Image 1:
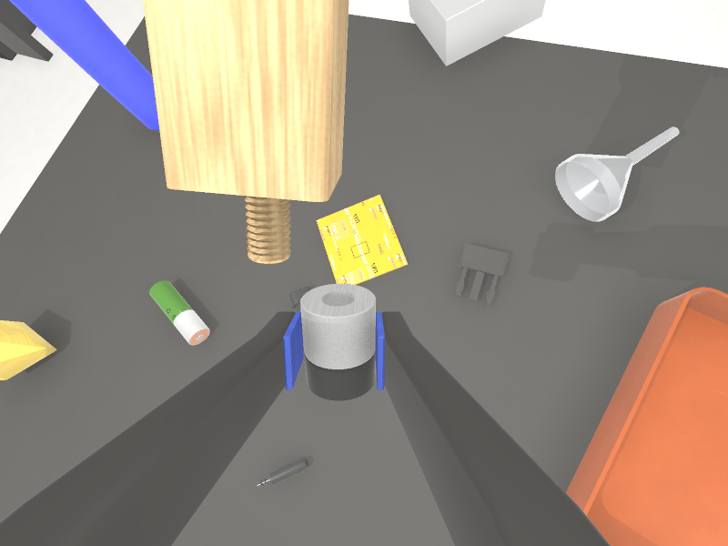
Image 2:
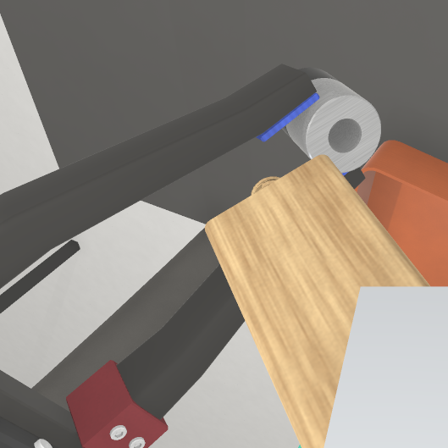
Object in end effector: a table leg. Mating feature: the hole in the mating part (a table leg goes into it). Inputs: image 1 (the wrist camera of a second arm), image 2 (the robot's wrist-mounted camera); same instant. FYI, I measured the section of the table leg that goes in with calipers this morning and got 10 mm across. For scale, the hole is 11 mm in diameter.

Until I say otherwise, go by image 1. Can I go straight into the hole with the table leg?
Not yet. Swing the table leg's back end 4 deg left and 3 deg farther from the camera, pivoting on its tip. Move the table leg 18 mm right and 26 mm farther from the camera. Then guide it straight in.
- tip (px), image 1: (269, 255)
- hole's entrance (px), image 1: (338, 298)
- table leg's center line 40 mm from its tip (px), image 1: (263, 62)
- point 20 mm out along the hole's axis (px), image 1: (336, 240)
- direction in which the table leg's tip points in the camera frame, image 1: [-0.08, 0.90, 0.43]
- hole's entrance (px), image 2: (345, 135)
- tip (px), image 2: (270, 192)
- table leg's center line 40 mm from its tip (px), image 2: (332, 295)
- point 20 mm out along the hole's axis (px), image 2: (374, 161)
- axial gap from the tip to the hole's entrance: 25 mm
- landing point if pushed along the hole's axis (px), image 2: (242, 154)
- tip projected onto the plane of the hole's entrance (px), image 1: (279, 347)

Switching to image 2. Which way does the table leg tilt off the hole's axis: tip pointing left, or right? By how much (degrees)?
0 deg
